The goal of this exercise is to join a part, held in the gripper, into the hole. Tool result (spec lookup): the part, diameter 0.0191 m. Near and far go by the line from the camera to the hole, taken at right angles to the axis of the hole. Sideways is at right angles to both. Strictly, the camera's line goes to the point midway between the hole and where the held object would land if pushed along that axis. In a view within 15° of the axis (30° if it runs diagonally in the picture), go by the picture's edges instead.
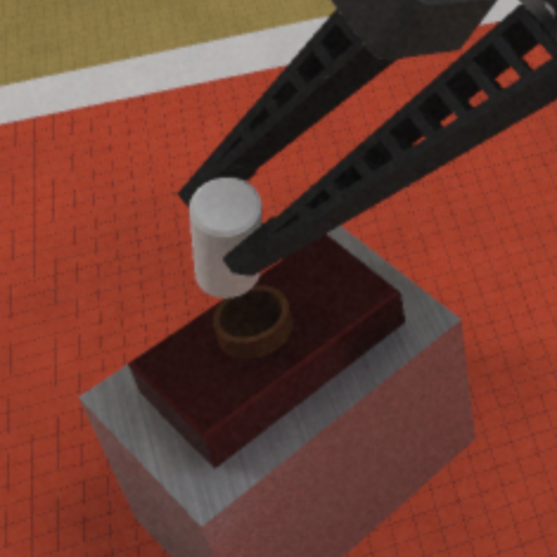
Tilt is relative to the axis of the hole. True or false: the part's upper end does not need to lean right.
true

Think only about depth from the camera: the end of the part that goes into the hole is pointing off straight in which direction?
Away from the camera

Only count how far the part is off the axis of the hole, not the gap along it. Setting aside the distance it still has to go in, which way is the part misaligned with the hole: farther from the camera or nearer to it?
Nearer

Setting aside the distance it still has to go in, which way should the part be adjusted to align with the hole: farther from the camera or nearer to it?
Farther

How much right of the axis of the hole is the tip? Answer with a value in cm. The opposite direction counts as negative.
-0.29

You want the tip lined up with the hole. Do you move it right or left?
right
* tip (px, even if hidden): (228, 271)
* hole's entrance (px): (250, 313)
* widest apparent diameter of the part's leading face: 57 px
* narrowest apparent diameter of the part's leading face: 48 px
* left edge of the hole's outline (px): (219, 323)
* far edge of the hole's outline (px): (244, 292)
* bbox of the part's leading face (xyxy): [199, 247, 256, 295]
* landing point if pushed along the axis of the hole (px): (245, 329)
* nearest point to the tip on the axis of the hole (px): (233, 255)
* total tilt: 20 degrees
